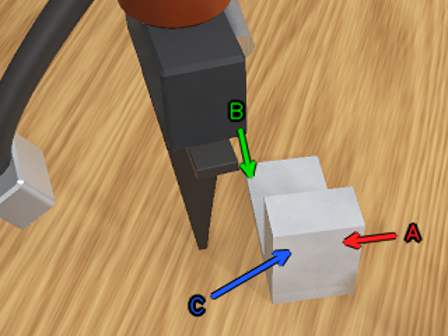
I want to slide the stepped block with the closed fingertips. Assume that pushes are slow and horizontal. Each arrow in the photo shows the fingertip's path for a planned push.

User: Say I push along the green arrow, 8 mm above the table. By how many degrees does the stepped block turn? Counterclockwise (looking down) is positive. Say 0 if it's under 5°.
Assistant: 0
